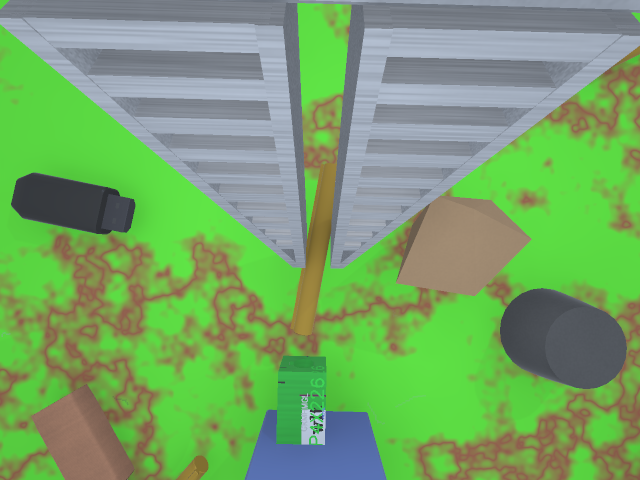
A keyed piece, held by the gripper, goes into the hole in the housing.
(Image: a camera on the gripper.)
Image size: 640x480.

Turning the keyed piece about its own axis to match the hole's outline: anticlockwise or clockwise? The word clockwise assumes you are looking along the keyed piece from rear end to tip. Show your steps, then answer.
Across its tip, its midline runs from (292, 328) to (312, 335)
Matched to the hole, that would run from (291, 330) to (313, 334)
So it's rolled about 20° clockwise
Final answer: anticlockwise
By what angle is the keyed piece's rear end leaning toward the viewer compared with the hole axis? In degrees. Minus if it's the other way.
3
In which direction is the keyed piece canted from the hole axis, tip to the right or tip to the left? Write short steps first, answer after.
Tip at (302, 332)
50 mm back along its center line: (327, 200)
If it were straight, that would be at (306, 199)
The difference has a component of 21.0 px to the right
At about 2.67 px/mm, that's 21.0 / 2.67 = 7.9 mm
Its rear end leans asin(7.9 / 50) = 9° that way, so its tip points to the left
Final answer: left
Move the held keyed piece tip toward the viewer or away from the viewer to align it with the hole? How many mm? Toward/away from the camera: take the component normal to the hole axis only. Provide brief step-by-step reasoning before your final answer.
Tip at (302, 332), hole at (303, 363)
Gap along the axis ≈ 11.1 mm
Pushed straight in, it lands at (301, 362)
Its miss has a component of 1.4 px away from the viewer
Scale that way ≈ 1.09 px/mm
Offset = 1.4 / 1.09 = 1.3 mm
Final answer: toward, 1.3 mm
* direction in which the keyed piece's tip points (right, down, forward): [-0.18, 0.98, 0.03]
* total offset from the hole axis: 1.5 mm
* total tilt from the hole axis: 10°
